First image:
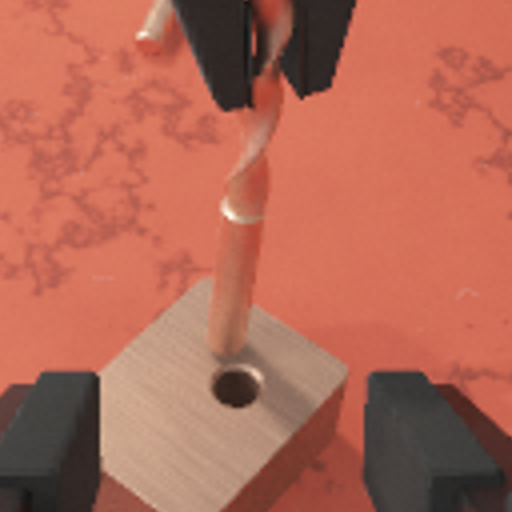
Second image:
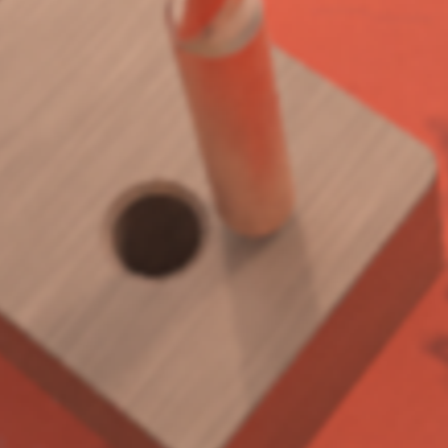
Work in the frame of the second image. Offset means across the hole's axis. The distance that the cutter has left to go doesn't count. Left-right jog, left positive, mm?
11 mm

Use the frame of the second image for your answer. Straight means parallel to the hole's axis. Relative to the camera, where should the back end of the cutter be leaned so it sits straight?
Away from the camera

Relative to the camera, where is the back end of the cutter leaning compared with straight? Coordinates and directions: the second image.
Toward the camera

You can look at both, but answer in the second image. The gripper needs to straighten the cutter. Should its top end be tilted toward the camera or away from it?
away
